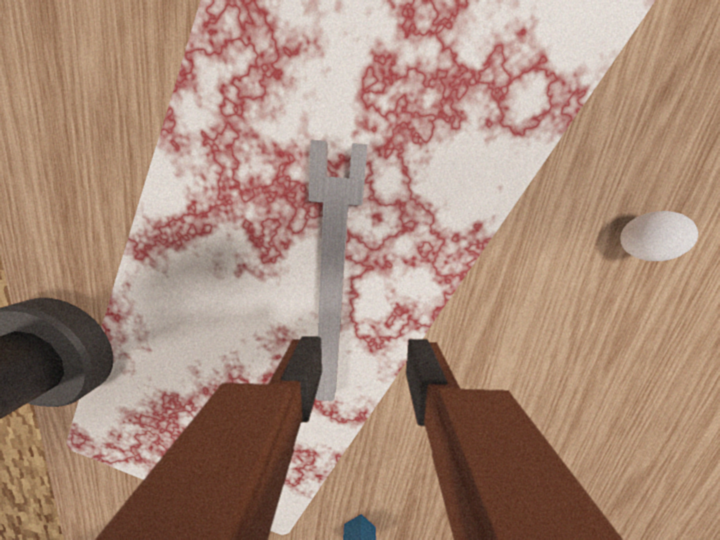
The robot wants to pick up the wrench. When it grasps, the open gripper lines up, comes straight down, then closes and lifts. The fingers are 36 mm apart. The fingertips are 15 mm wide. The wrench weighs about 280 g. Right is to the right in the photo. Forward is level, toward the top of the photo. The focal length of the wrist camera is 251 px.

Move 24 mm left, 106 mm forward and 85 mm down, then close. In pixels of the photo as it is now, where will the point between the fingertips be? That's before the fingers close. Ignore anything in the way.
(329, 136)

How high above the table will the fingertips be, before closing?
3 mm

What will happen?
A finger hits the wrench on the way in.
